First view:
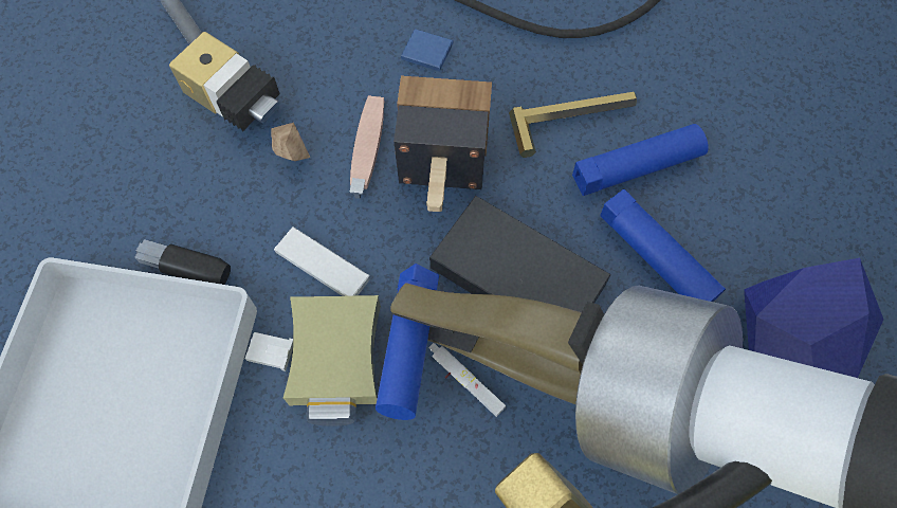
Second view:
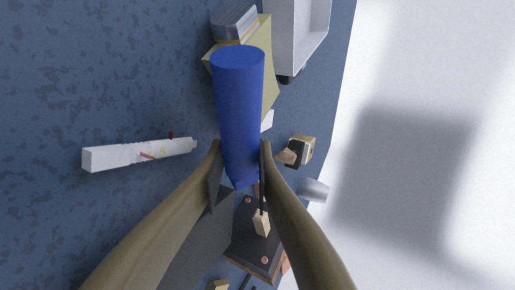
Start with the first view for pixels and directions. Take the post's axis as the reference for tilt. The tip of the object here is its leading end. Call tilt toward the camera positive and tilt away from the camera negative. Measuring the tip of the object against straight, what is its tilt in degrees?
-8°

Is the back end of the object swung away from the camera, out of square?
No

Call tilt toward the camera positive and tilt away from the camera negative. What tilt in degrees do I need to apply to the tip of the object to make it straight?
+8°

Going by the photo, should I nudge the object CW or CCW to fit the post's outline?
Nudge it 36° CCW.

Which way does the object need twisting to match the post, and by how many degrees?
Counterclockwise, 36°

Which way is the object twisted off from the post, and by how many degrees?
Clockwise, 36°

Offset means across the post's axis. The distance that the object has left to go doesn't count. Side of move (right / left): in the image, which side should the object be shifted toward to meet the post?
Right

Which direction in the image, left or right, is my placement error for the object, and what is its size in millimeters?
Left, 4.0 mm

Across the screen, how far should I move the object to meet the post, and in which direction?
4.0 mm to the right

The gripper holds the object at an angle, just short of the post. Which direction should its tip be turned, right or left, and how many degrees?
Left, 3 degrees

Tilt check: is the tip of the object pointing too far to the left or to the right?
right

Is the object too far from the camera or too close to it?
Too far from the camera, by 10.2 mm.

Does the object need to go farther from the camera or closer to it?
Closer to the camera, by 10.2 mm.

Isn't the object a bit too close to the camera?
No

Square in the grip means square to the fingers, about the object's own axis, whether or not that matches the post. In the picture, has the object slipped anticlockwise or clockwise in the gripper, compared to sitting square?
anticlockwise
